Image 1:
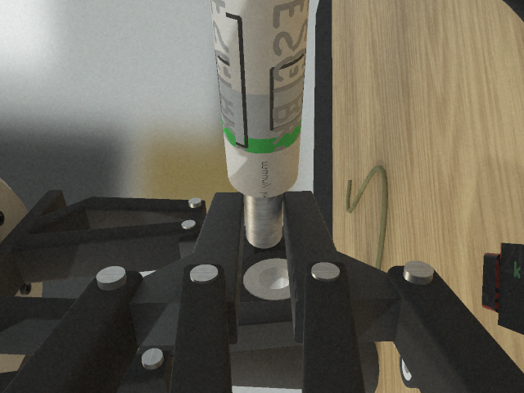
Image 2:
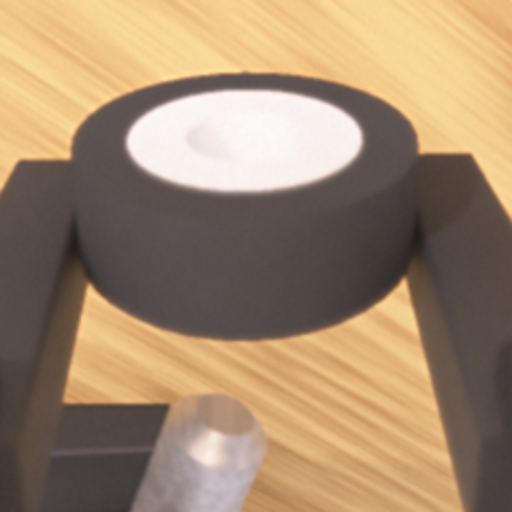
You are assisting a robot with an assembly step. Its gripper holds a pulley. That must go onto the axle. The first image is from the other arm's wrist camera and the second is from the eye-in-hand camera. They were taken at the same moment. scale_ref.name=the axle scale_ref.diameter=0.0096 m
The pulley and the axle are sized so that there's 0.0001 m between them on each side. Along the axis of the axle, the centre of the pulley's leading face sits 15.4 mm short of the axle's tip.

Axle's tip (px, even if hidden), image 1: x=264, y=238
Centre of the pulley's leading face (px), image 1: x=275, y=277
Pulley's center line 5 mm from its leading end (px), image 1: x=276, y=290
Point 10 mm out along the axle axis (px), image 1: x=264, y=259
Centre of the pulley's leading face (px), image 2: x=246, y=250
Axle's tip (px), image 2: x=224, y=414
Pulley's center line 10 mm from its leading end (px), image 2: x=244, y=146
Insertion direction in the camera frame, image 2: [-0.32, 0.84, 0.45]
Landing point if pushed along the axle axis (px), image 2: x=194, y=384
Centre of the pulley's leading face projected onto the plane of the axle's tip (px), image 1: x=276, y=246
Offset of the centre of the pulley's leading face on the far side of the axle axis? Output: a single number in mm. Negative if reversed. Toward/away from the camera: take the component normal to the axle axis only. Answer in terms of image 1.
-3
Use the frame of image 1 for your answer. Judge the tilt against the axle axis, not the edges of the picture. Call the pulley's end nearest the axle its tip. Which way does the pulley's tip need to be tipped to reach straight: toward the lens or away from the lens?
Toward the lens, by 19°.
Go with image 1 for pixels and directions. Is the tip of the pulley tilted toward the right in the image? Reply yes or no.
no
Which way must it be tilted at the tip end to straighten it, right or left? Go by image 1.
right
